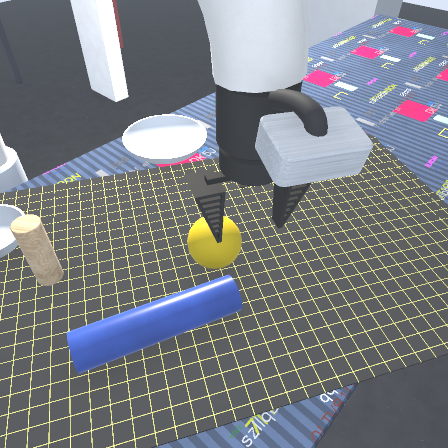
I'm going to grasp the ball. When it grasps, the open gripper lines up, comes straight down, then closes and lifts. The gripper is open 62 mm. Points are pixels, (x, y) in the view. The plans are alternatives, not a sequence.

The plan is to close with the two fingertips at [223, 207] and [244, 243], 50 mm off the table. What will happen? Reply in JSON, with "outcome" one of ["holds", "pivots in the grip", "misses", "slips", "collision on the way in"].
{"outcome": "slips"}

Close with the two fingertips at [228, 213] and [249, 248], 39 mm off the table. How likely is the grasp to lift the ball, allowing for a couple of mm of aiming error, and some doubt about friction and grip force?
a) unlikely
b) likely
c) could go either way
a
